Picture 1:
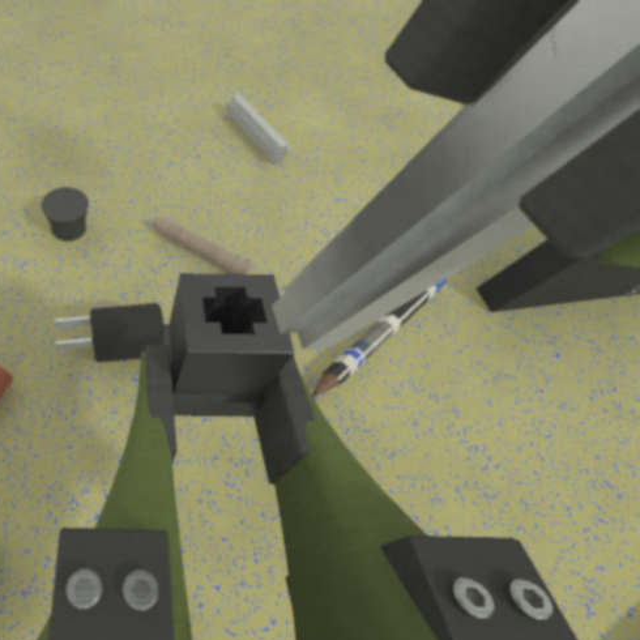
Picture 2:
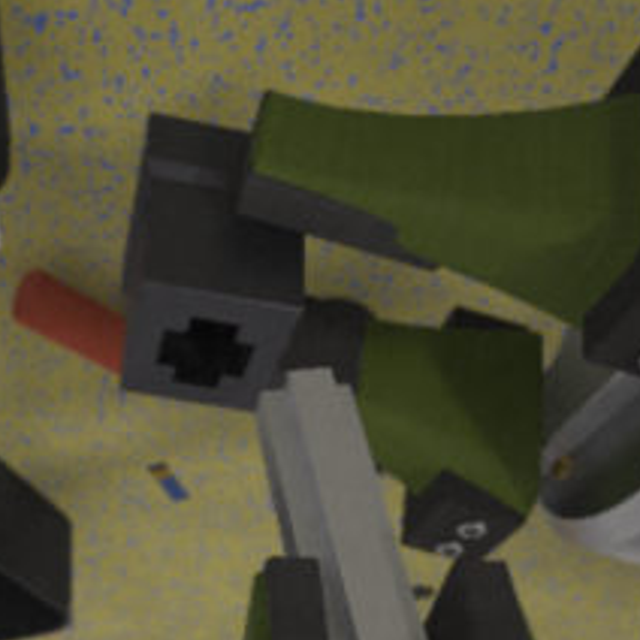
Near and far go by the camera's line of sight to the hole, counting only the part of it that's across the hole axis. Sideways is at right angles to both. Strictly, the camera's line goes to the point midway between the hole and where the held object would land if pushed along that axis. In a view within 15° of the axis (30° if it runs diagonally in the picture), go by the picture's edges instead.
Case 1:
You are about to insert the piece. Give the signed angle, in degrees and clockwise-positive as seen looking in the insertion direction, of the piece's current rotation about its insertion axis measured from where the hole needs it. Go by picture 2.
-9.2°
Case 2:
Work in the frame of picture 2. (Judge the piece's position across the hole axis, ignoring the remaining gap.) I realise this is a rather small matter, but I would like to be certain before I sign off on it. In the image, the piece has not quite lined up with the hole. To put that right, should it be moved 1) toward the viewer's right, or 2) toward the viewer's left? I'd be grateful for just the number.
2
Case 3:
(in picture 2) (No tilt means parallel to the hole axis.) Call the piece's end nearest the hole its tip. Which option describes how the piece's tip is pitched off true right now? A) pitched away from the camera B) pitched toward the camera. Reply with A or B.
A
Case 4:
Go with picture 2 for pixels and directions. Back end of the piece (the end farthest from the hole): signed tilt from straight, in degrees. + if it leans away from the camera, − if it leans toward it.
-4.1°
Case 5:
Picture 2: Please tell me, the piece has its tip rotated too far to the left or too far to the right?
Too far to the left.
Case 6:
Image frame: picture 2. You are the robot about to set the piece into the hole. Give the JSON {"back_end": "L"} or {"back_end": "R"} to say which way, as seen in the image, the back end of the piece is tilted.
{"back_end": "R"}
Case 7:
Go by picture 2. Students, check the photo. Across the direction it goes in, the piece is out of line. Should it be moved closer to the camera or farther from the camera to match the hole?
Farther
